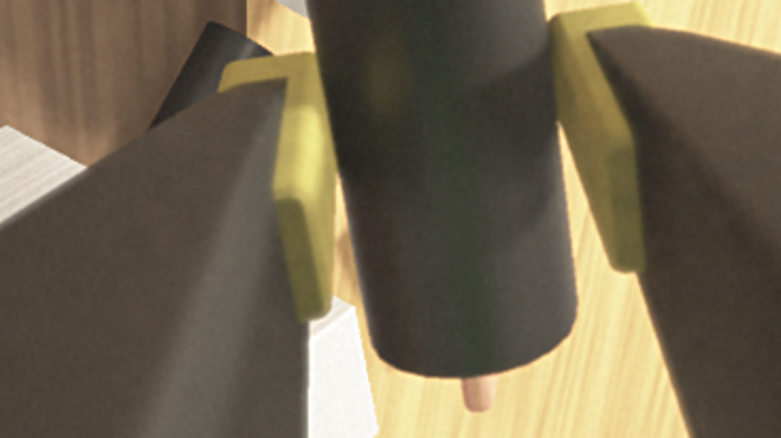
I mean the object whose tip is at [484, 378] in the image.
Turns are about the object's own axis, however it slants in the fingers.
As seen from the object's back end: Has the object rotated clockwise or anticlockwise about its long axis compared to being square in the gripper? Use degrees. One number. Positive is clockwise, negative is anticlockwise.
10.6
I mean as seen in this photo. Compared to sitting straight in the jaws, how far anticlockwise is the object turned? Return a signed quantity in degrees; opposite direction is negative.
-10.6
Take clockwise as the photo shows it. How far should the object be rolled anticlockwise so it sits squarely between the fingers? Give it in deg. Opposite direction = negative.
10.6
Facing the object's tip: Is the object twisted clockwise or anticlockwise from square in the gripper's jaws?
anticlockwise
